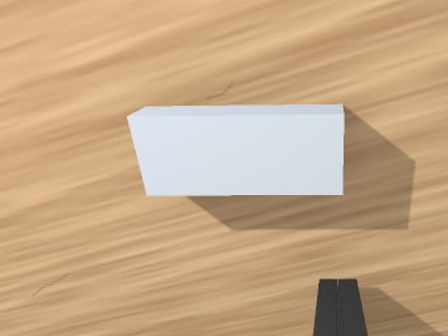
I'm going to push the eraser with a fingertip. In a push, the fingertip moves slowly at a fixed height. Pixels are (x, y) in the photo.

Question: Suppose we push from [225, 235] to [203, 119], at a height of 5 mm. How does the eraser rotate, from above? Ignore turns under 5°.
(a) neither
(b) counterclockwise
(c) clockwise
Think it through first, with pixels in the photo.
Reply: In the photo, it goes mostly up.
The center of mass is at [243, 150].
The push's line passes left of the center of mass.
Pushing up, left of the center of mass, turns it clockwise.
Answer: c
